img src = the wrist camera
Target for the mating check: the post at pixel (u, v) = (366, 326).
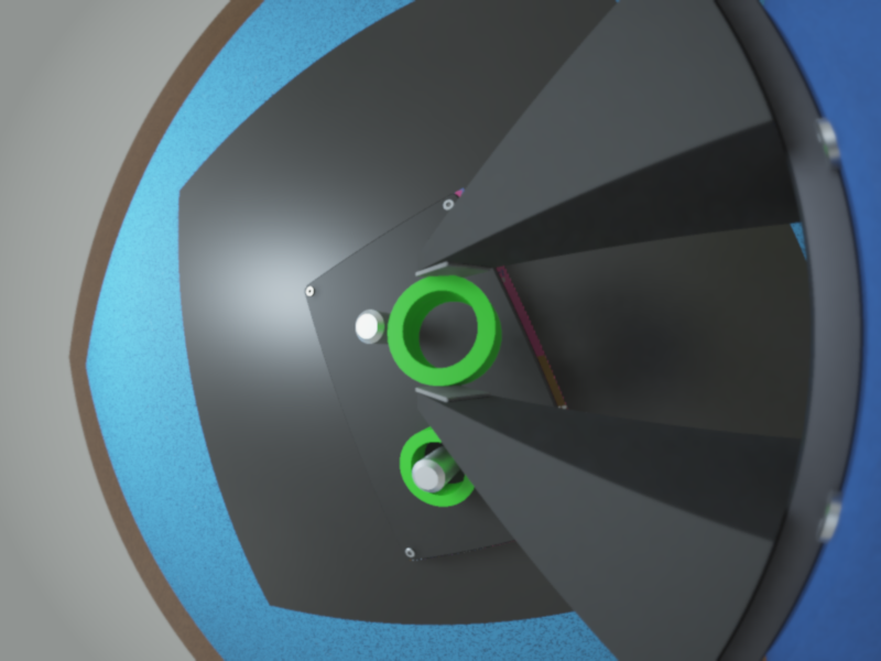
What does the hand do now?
Swing the held piece's tail end 7° down in the image and 3° away from the camera, pivoting on its leading end. Shift the held piece 35.9 mm away from the camera. Then guide it straight on.
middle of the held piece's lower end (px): (451, 335)
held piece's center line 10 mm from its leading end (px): (442, 330)
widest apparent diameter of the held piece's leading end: 100 px
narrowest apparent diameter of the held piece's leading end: 94 px
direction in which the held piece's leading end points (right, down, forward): [0.30, 0.17, 0.94]
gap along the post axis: 5.2 mm
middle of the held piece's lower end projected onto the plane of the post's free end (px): (457, 336)
